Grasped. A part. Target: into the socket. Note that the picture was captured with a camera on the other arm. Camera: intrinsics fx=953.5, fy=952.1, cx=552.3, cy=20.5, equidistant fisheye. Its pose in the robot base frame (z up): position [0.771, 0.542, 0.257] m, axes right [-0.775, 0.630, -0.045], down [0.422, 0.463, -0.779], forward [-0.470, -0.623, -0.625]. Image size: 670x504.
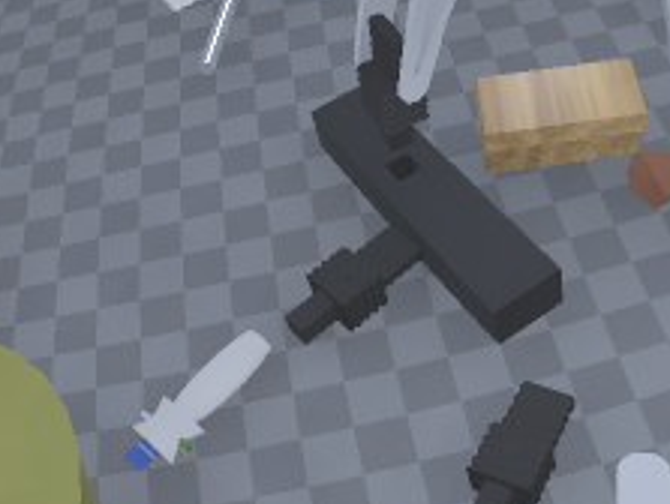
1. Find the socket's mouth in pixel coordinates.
(403, 166)

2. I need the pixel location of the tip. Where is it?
(397, 139)

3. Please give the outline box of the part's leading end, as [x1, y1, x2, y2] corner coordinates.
[380, 127, 415, 152]

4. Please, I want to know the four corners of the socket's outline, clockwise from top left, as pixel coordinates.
(384, 165), (407, 152), (422, 168), (399, 181)

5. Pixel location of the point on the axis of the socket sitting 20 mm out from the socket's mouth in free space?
(392, 118)

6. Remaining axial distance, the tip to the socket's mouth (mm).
8.5 mm

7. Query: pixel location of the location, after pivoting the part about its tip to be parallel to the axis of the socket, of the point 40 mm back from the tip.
(375, 34)

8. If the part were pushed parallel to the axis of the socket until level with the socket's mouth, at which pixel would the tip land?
(402, 159)

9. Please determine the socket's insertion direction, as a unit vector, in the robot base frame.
[0.00, 0.00, -1.00]

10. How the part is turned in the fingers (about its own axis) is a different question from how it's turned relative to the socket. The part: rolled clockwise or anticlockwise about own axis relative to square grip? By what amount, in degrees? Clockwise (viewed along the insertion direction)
Can't tell exactly from this view: somewhere between 40 degrees clockwise and 1 degree clockwise. A closer look or another angle would help.

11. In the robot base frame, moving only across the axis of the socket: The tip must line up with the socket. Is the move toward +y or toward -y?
+y

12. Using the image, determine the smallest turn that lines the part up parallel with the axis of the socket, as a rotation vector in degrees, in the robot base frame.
[3, 4, 0]

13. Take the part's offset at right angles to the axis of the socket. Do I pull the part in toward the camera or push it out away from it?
Pull it in toward the camera, 3.0 mm.

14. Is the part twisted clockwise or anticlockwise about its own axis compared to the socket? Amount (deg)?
Hard to tell from this view: probably between 24 degrees clockwise and 15 degrees anticlockwise. A closer look or another angle would help.

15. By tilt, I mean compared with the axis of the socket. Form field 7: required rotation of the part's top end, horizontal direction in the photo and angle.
Left, 4°

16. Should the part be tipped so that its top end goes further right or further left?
left

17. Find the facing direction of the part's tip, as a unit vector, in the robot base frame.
[0.07, -0.04, -1.00]
